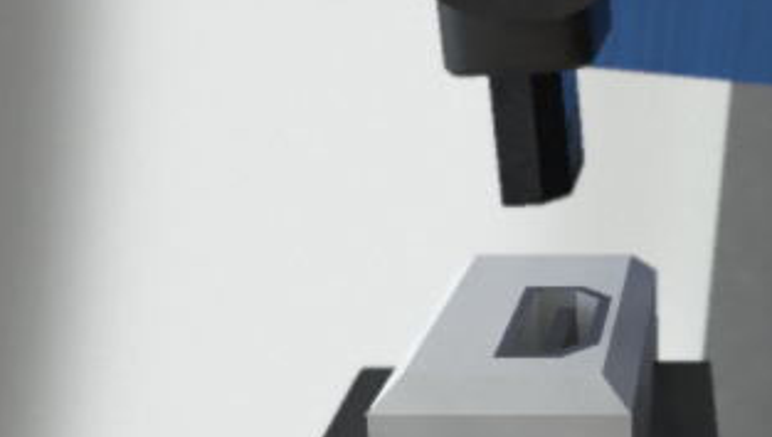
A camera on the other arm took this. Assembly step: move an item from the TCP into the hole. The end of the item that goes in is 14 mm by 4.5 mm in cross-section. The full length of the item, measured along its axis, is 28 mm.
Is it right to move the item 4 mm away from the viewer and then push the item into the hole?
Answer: No. Swing the item's back end 3° to the right, pivoting on its tip. Then make that move, and slide it straight in.
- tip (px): (547, 182)
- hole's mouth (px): (558, 319)
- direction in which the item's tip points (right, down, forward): [0.07, 0.95, 0.29]
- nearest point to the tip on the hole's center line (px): (551, 169)
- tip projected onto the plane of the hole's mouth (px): (554, 338)
